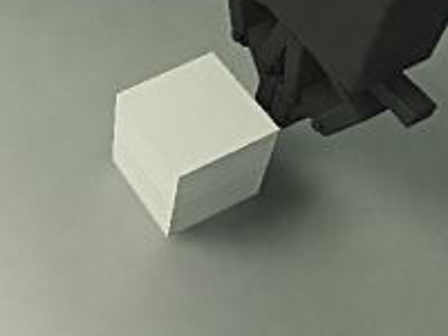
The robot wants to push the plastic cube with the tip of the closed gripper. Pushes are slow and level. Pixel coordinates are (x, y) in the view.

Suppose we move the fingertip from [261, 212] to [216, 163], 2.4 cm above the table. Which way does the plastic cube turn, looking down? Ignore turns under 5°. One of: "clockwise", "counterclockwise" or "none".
none
